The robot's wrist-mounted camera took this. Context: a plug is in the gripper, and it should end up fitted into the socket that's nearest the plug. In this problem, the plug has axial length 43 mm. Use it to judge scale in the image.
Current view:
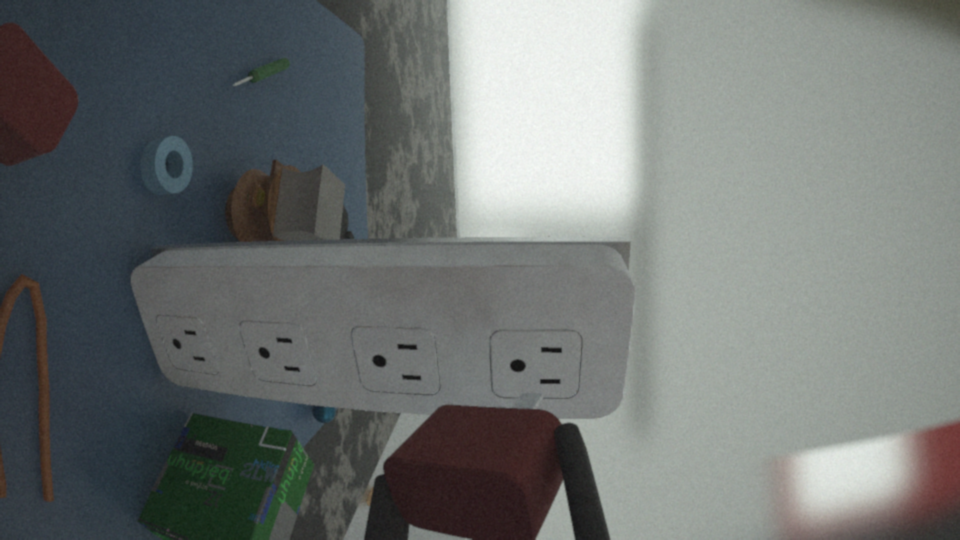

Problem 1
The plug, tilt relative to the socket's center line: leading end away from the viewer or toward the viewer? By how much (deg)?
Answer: 6.3° away
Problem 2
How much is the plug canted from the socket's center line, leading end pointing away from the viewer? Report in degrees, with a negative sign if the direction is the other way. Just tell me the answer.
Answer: +6.3
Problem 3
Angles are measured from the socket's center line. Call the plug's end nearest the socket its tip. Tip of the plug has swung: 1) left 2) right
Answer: 2
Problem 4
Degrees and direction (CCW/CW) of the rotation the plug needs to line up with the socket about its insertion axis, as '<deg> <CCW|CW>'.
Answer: 10.5 CW
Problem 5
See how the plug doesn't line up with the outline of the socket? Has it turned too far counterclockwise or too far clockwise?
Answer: counterclockwise
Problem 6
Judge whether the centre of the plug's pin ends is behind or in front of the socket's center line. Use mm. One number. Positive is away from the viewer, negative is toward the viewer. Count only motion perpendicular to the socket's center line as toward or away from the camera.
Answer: +3
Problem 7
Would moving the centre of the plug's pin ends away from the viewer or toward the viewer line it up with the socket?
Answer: Toward
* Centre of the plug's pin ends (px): (519, 412)
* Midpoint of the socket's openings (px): (535, 366)
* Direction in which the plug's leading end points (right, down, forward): [0.41, -0.25, 0.88]
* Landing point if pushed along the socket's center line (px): (522, 373)
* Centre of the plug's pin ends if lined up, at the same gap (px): (534, 405)
